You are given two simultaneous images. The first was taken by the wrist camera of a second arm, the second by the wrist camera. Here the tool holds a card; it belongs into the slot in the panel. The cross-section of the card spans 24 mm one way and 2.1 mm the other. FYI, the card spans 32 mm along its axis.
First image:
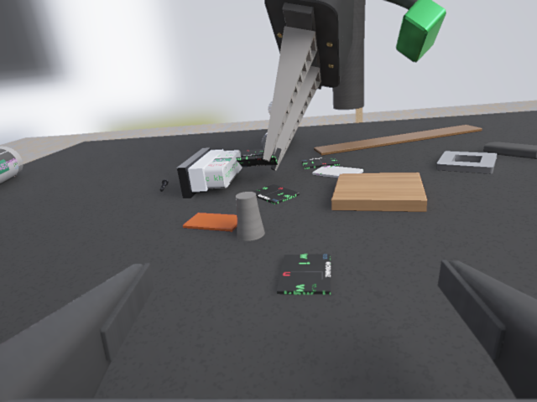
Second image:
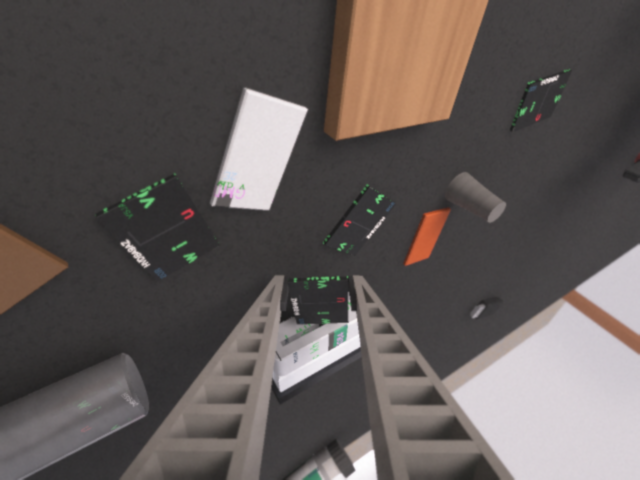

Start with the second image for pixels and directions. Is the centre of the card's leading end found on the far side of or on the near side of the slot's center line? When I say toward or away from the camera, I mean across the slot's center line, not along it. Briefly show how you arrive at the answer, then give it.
The second image: leading end at (322, 321), slot at (304, 332)
The first image: leading end at (238, 162), slot at (236, 162)
Let g be the gap along the axis, d the offset away from the second image's camera, and s the offset to the right in the second image
s ≈ 8.3 mm
In the second image it looks 4.1 mm out along the axis: 0.53 g + 0.85 d - 0.04 s = 4.1
In the first image it looks 2.4 mm out along the axis: 0.96 g - 0.07 d - 0.27 s = 2.4
Solving: g = 5.0 mm, d = 2.1 mm
=> far side
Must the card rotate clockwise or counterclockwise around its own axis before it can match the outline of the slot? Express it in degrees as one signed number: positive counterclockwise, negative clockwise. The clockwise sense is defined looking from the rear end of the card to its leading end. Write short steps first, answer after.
Across its leading end, its midline runs from (296, 322) to (348, 321)
Matched to the slot, that would run from (300, 334) to (344, 309)
So it's rolled about 32° clockwise
=> 32
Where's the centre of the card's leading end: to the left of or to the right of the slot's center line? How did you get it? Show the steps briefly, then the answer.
Leading end at (322, 321), slot at (304, 332)
Gap along the axis ≈ 5.0 mm
Pushed straight in, it lands at (322, 327)
Its miss has a component of 17.6 px right
Scale that way ≈ 2.13 px/mm
Offset = 17.6 / 2.13 = 8.3 mm
=> right
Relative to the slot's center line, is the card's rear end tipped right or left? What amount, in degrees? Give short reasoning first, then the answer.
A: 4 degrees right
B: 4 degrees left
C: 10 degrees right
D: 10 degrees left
Leading end at (322, 321)
30 mm back along its center line: (318, 282)
If it were straight, that would be at (323, 279)
The difference has a component of 5.4 px left
At about 2.48 px/mm, that's 5.4 / 2.48 = 2.2 mm
Its rear end leans asin(2.2 / 30) = 4° that way, so its leading end points right
=> B
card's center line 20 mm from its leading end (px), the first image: (262, 160)
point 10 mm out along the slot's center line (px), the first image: (247, 162)
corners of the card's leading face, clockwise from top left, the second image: (296, 320), (348, 319), (348, 323), (296, 324)
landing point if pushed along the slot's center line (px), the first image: (233, 162)
